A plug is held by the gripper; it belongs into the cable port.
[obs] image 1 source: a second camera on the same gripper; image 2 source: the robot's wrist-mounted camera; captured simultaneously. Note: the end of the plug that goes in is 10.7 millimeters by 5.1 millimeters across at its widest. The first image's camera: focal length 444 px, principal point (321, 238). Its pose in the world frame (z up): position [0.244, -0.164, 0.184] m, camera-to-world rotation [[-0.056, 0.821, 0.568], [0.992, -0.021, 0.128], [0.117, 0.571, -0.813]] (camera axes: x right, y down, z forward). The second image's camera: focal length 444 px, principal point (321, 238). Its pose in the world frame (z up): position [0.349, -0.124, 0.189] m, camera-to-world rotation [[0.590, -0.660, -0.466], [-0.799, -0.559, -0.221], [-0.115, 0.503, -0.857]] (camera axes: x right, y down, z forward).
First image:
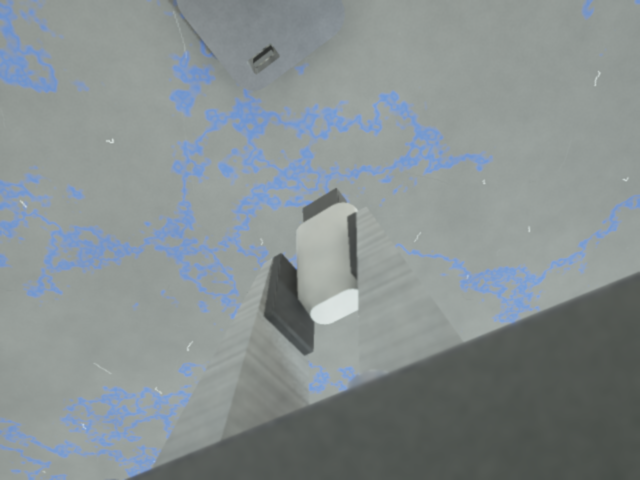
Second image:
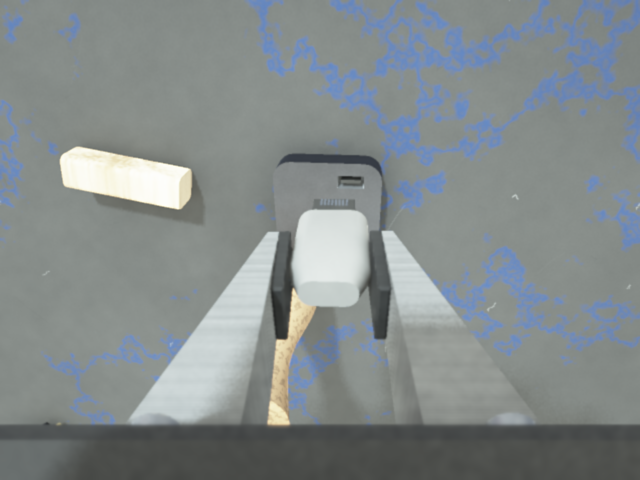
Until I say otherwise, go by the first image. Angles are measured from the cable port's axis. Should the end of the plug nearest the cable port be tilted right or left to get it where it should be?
left
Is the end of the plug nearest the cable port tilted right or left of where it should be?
right
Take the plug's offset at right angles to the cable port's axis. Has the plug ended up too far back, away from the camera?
Yes
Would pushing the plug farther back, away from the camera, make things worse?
Yes
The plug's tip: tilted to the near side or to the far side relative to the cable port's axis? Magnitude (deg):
near side, 2°
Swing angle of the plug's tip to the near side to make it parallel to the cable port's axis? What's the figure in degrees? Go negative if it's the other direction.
-2
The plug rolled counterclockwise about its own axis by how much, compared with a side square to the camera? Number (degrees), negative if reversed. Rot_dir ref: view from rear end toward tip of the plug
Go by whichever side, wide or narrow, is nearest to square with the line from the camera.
27
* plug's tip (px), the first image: (324, 204)
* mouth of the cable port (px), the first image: (263, 59)
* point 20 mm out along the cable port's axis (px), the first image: (263, 73)
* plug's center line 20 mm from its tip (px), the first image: (330, 251)
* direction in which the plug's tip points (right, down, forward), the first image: [-0.07, -0.60, 0.80]
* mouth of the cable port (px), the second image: (350, 182)
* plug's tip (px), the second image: (334, 207)
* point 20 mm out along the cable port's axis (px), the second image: (347, 202)
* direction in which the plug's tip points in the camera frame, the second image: [0.06, -0.50, 0.86]
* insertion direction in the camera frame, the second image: [0.11, -0.50, 0.86]
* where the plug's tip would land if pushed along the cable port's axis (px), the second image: (350, 127)
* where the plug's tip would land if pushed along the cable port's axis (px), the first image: (302, 110)
